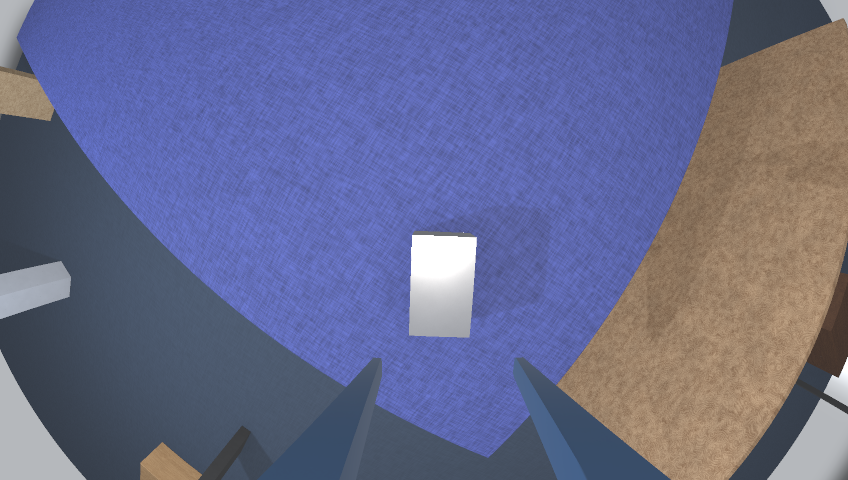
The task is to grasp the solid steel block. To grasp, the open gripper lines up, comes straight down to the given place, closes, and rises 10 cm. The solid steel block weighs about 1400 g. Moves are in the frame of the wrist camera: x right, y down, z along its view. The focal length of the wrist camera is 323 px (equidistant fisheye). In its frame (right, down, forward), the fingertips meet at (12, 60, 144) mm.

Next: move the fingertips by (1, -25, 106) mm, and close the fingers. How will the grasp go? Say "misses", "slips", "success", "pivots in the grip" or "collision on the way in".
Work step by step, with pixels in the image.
Open fingertips: (400, 284) and (480, 284)
Their height above the table: 46 mm
Way in: clear.
Between the pads: nothing. They close 5 mm short of it.
Answer: misses
